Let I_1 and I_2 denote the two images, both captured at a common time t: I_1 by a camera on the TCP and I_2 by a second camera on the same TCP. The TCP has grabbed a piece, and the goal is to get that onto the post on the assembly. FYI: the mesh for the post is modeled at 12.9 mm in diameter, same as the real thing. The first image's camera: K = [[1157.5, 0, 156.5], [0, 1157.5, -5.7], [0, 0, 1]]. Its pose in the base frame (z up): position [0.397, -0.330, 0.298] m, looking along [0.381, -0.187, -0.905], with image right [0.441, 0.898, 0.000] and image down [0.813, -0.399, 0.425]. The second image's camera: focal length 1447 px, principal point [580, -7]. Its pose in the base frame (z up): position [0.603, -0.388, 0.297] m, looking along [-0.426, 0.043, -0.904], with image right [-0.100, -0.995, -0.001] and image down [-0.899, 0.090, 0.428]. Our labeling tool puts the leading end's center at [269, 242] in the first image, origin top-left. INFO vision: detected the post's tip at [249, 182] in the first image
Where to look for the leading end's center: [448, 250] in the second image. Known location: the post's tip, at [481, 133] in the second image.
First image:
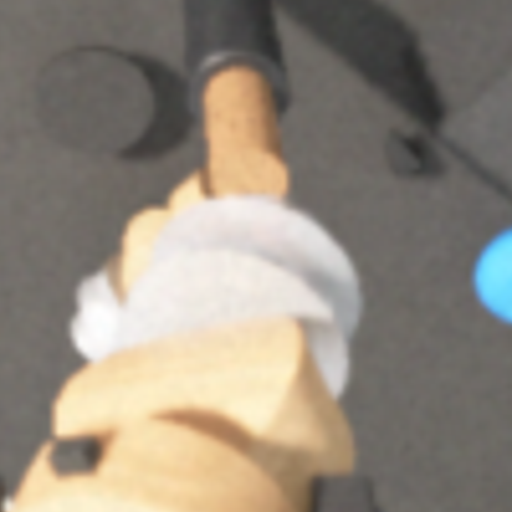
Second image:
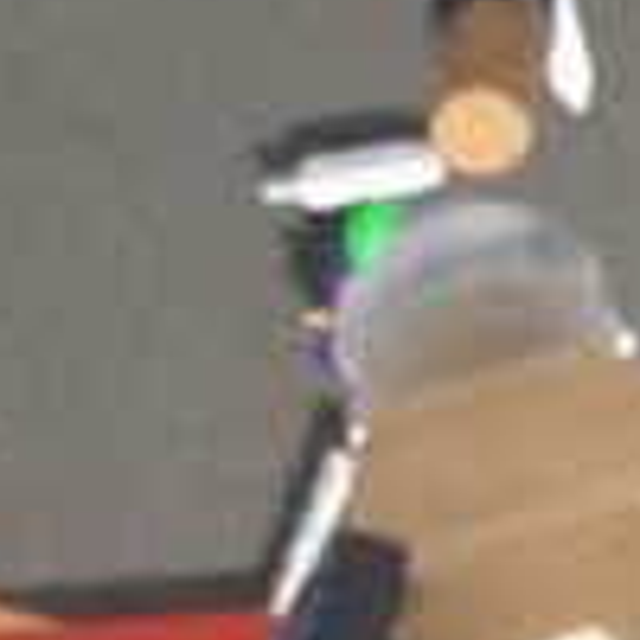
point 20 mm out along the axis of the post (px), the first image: [258, 255]
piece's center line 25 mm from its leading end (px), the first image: [229, 353]
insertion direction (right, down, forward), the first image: [0.00, -0.42, 0.91]
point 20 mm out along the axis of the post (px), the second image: [470, 218]
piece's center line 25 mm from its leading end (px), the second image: [497, 401]
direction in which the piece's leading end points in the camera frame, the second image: [-0.28, -0.49, 0.82]
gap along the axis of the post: 21.9 mm
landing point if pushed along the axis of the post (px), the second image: [462, 154]
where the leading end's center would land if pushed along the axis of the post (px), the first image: [257, 162]

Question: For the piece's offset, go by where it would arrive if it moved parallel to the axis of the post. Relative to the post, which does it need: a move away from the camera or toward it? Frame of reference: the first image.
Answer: away

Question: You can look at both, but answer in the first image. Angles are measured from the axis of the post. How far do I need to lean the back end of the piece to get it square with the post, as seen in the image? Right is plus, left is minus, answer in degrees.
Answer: 17°
